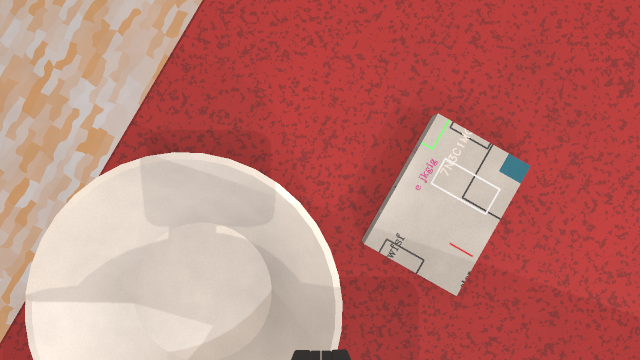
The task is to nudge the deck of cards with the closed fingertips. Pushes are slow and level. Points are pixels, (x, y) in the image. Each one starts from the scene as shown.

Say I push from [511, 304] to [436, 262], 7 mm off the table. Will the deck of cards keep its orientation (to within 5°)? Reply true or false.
false

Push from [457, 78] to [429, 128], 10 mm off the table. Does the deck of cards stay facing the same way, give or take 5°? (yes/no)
no

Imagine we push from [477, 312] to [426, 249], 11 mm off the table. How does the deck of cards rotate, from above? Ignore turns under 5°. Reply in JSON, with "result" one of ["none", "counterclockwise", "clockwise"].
{"result": "clockwise"}

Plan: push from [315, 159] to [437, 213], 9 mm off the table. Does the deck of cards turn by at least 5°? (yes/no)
yes

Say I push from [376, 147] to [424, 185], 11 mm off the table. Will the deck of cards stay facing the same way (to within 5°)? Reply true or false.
true

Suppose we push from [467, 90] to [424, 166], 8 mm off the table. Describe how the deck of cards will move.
It slides, and turns counterclockwise by about 25° (seen from above).

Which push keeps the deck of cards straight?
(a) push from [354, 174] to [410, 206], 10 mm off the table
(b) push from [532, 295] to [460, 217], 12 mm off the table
(b)

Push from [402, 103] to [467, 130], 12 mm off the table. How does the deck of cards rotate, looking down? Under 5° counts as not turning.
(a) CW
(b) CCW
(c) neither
a

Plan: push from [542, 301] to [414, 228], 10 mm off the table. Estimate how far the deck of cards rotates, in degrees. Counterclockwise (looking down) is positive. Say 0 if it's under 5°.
-41

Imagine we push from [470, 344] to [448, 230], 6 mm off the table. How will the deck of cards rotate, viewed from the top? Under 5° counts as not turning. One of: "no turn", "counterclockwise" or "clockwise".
clockwise

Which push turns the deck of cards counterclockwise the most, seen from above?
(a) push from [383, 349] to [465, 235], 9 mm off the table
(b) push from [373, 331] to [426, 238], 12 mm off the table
(a)
